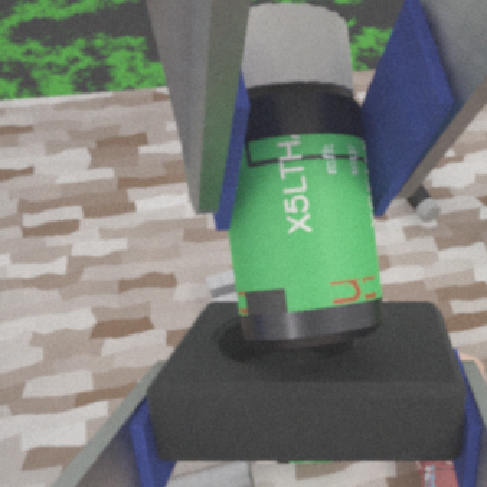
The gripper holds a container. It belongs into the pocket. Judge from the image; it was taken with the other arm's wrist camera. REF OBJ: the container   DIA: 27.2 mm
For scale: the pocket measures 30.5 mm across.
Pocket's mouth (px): (287, 332)
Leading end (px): (315, 337)
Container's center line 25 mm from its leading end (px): (298, 206)
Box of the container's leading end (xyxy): [255, 328, 374, 349]
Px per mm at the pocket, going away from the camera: 1.8
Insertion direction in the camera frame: [0.00, 0.92, 0.40]
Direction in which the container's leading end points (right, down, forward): [0.12, 0.99, 0.12]
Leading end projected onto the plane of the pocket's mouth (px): (316, 364)
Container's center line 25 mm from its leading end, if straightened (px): (311, 208)
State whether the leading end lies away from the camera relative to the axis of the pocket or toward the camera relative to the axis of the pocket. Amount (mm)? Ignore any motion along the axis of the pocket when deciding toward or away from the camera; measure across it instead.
Toward, 16.4 mm
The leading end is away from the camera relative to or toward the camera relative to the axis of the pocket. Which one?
Toward
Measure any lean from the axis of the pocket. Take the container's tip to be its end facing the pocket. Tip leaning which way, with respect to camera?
Toward the camera.
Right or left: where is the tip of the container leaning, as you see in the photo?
right
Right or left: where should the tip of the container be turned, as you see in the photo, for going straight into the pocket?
left
